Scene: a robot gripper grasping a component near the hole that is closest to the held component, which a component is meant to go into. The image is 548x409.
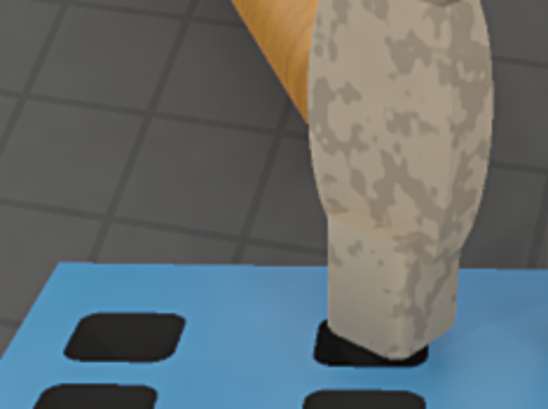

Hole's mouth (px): [371, 341]
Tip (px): [391, 326]
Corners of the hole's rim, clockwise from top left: [320, 315], [429, 317], [427, 369], [310, 366]
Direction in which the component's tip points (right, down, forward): [0.01, 0.77, 0.63]
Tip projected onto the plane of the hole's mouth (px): [391, 343]

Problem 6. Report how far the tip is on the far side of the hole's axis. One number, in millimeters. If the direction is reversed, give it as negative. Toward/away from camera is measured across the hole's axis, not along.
-0.7

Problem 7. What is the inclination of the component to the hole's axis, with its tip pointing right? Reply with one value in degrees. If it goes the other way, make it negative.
-1

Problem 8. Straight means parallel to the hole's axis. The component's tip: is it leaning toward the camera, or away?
away

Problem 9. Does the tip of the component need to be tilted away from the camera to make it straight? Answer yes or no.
no
